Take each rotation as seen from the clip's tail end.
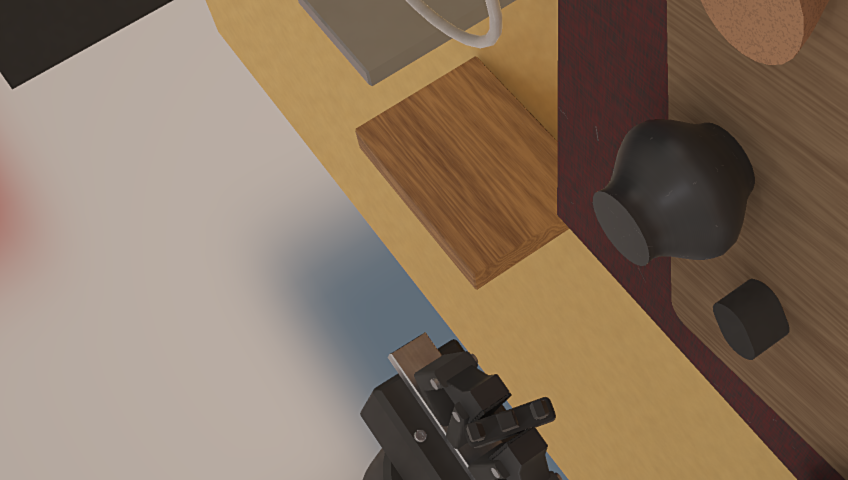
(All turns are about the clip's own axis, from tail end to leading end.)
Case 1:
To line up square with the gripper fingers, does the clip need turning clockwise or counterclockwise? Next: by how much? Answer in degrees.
Clockwise, 16°
